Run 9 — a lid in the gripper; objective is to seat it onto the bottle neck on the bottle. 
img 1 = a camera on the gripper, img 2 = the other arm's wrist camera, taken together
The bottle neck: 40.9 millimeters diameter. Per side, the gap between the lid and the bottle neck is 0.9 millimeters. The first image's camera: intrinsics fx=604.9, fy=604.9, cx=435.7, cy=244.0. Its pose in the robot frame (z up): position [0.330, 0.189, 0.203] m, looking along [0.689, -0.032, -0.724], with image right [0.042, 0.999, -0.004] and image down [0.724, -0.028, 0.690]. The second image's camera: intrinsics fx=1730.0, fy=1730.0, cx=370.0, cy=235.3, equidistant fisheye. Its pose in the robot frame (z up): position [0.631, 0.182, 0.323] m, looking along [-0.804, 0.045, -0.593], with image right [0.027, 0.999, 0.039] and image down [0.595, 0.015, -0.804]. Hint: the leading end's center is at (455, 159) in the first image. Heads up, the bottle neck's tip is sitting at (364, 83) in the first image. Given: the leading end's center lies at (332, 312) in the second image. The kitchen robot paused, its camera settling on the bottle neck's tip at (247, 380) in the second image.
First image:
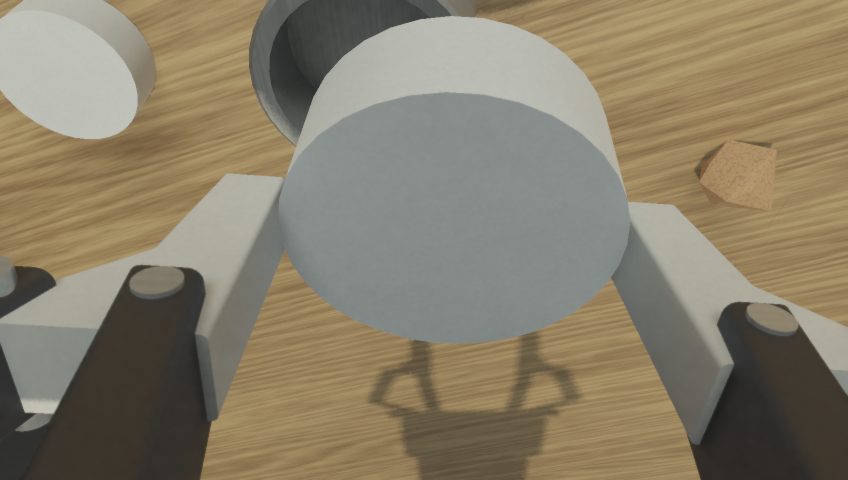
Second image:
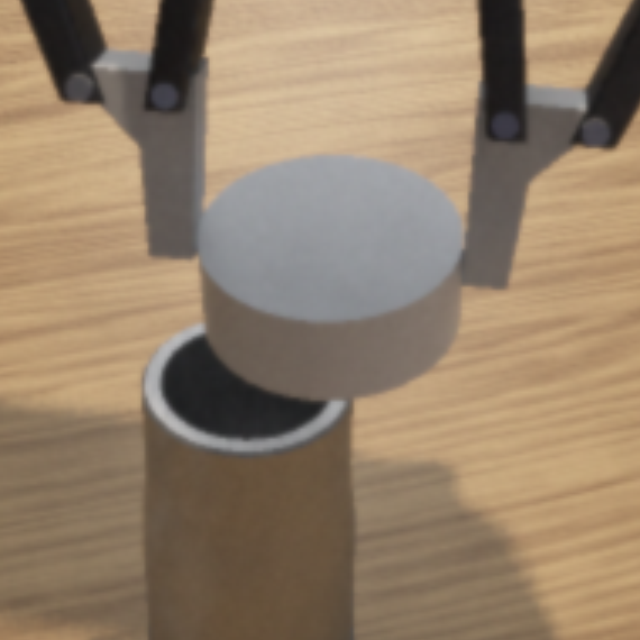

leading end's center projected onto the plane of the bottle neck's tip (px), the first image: (453, 95)
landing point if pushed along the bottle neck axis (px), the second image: (329, 392)
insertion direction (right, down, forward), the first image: [0.00, -0.69, 0.72]
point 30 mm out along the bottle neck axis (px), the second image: (246, 255)

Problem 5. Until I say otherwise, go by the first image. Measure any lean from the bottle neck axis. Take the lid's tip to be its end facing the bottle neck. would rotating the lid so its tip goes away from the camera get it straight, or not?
yes

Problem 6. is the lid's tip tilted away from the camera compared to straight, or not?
no

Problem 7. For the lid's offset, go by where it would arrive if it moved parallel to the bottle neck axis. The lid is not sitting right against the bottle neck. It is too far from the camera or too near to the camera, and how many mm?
Too far from the camera, by 1.0 mm.

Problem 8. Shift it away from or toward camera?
Toward
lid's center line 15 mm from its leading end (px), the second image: (330, 248)
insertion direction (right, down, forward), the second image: [-0.04, 0.80, 0.59]
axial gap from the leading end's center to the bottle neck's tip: 19.6 mm

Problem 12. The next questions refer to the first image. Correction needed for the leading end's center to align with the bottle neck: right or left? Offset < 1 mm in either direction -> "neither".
left
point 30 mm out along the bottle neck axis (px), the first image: (345, 187)
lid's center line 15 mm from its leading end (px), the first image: (452, 225)
